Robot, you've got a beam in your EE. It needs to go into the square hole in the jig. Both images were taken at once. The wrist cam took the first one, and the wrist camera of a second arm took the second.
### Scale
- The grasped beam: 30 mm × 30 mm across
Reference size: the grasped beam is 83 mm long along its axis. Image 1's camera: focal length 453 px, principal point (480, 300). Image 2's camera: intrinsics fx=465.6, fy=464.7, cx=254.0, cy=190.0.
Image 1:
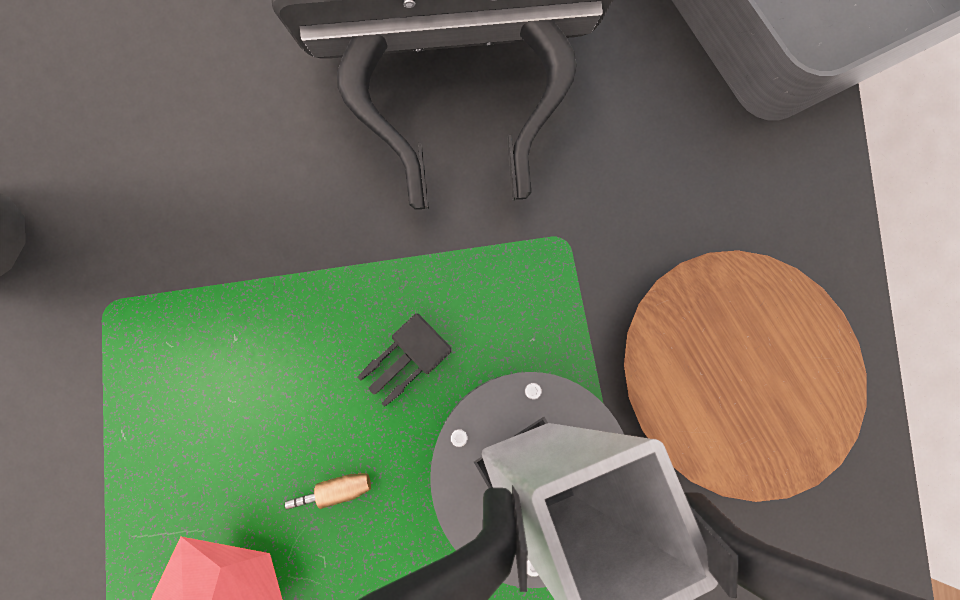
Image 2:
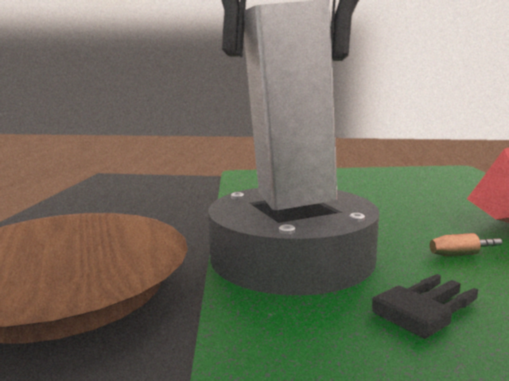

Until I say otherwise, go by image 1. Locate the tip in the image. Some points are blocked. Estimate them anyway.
(531, 474)

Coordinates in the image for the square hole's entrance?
(531, 476)

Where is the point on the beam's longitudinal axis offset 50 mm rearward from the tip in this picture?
(573, 503)

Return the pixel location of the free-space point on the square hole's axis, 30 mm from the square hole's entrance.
(545, 494)

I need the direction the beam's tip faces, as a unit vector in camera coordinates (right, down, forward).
[-0.12, 0.22, 0.97]

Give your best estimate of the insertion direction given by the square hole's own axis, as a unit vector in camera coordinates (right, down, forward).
[-0.04, 0.18, 0.98]

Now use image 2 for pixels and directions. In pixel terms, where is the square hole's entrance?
(293, 207)

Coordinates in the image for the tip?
(296, 195)

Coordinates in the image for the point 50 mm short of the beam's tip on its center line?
(288, 86)

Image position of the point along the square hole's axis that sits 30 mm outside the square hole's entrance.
(294, 144)

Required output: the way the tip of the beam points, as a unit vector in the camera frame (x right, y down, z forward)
[0.09, 0.95, 0.30]

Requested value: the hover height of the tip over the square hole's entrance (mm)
7 mm

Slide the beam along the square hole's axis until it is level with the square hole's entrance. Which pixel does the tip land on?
(296, 208)

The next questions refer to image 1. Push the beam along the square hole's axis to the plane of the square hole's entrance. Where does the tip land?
(528, 471)

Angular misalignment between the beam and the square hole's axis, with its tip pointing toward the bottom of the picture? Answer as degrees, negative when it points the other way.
2

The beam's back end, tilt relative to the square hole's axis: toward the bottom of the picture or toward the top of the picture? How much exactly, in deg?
up, 2°

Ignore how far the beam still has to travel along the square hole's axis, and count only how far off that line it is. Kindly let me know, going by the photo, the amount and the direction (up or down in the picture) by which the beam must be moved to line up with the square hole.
Down, 2 mm

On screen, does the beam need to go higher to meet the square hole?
No

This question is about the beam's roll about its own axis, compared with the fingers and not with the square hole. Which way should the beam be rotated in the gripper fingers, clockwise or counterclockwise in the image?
Clockwise

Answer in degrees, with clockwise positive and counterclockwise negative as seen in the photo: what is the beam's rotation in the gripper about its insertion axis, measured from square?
-21°

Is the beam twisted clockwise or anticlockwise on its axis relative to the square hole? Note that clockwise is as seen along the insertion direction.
clockwise

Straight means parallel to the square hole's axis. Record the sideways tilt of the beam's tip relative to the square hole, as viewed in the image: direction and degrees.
Left, 4°

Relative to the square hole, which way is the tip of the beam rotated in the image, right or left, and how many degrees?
Left, 4 degrees

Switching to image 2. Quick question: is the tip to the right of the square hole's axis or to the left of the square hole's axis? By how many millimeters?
right, 1 mm

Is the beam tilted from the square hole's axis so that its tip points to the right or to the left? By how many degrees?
right, 4°

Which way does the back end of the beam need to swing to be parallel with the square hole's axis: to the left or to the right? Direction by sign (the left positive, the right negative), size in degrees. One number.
-4
